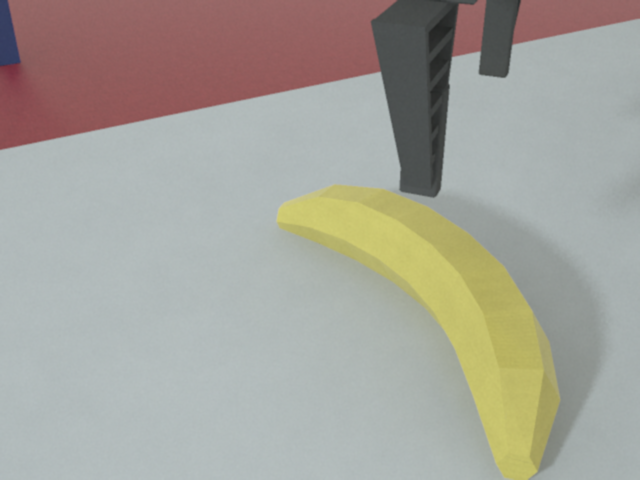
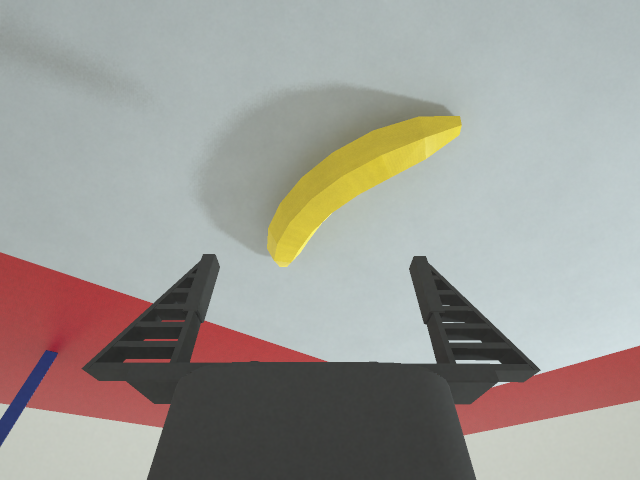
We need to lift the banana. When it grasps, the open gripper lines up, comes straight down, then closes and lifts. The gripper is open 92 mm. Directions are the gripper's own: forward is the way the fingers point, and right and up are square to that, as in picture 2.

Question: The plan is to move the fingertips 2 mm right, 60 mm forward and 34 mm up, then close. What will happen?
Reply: A finger hits the banana on the way in.
